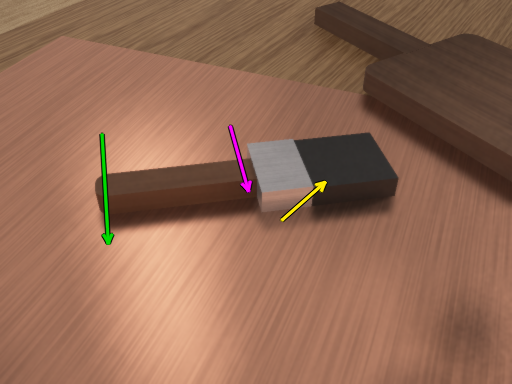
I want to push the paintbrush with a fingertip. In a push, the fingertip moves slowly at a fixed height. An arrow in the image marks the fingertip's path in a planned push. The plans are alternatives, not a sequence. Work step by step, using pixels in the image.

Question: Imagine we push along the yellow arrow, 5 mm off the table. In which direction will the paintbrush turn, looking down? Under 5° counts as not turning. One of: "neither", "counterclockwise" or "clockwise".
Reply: Center of mass: [267, 175]
Path: [282, 219] to [324, 182]
Looking along the push, its line passes 26 mm right of the center of mass.
Pushing on the right turns it counterclockwise.
Answer: counterclockwise

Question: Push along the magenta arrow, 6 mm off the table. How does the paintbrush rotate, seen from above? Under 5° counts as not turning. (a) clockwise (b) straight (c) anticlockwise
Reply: Center of mass: [267, 175]
Path: [230, 126] to [248, 190]
Looking along the push, its line passes 12 mm right of the center of mass.
Pushing on the right turns it counterclockwise.
Answer: c
